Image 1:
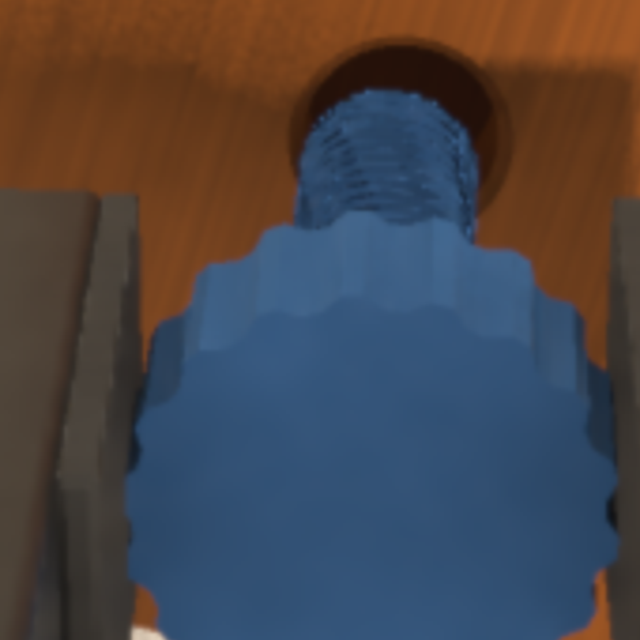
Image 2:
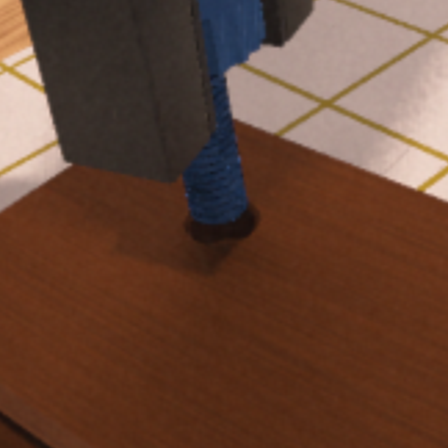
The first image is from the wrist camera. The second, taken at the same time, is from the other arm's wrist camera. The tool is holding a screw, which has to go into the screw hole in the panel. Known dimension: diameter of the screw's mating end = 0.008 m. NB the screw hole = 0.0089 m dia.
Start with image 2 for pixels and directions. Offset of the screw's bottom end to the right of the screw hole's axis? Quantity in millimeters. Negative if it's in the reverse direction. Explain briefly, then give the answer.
Tip at (218, 208), screw hole at (222, 220)
Gap along the axis ≈ 1.5 mm
Pushed straight in, it lands at (220, 217)
Its miss has a component of 1.5 px to the left
Scale that way ≈ 7.58 px/mm
Offset = 1.5 / 7.58 = 0.2 mm
=> -0.2
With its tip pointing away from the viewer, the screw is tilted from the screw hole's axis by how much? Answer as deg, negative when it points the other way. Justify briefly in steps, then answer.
If it were straight, the screw would be seen about 53° from end-on
It's seen about 56° from end-on
Its rear end leans 56 - 53 = 3° away from the viewer, so its tip points toward the viewer
=> -3
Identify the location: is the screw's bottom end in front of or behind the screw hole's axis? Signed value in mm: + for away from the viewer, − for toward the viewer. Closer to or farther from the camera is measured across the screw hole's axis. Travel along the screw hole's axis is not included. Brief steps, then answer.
Image 2: tip at (218, 208), screw hole at (222, 220)
Image 1: tip at (388, 166), screw hole at (400, 142)
Let g be the gap along the axis, d the offset away from image 2's camera, and s the offset to the right in image 2
s ≈ -0.2 mm
In image 2 it looks 1.7 mm out along the axis: 0.79 g + 0.61 d = 1.7
In image 1 it looks -0.6 mm across the axis (right is positive): -0.86 d - 0.51 s = -0.6
Solving: g = 1.5 mm, d = 0.8 mm
=> 0.8
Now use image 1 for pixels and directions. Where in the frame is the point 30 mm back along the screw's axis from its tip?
(369, 497)
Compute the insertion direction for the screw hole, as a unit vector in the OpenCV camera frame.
[0.01, -0.45, 0.89]
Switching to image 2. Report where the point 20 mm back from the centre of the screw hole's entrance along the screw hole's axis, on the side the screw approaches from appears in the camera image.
(202, 93)
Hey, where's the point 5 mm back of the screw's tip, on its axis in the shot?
(212, 177)
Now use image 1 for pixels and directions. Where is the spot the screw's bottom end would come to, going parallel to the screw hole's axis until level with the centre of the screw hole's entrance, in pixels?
(388, 154)
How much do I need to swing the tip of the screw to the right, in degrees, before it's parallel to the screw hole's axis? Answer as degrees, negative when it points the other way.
-1
